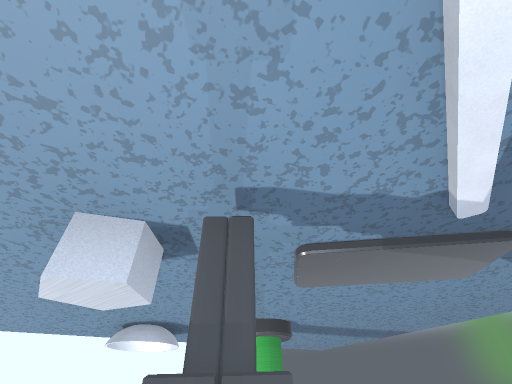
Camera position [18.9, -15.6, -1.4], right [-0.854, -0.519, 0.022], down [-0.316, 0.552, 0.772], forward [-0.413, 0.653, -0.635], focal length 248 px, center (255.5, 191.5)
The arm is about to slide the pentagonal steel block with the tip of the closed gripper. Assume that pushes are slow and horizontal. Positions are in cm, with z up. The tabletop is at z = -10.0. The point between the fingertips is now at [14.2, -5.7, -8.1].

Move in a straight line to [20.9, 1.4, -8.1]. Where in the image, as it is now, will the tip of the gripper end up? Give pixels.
[73, 253]

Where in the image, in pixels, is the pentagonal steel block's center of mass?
[106, 264]

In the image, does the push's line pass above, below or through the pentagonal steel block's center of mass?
Above it

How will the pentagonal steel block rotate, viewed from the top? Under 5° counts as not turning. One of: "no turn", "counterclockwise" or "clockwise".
counterclockwise
